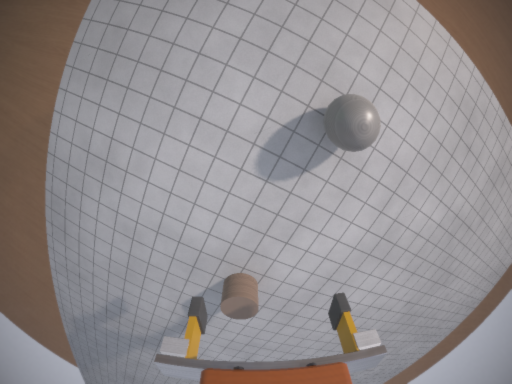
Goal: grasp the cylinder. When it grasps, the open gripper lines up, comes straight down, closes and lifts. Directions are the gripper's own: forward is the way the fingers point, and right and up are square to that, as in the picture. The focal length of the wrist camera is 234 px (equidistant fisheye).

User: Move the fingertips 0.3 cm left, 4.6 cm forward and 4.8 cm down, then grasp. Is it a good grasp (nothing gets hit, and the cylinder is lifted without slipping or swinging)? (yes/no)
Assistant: yes

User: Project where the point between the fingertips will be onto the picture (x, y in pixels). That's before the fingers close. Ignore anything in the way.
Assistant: [261, 302]

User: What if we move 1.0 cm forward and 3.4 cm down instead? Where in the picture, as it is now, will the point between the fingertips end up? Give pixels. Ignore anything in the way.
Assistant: [266, 325]

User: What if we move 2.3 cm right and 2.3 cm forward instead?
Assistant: [300, 282]

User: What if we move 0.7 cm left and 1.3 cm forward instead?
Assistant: [257, 293]

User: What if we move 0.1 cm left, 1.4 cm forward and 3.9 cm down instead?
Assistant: [264, 324]

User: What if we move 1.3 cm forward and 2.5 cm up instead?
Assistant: [268, 266]
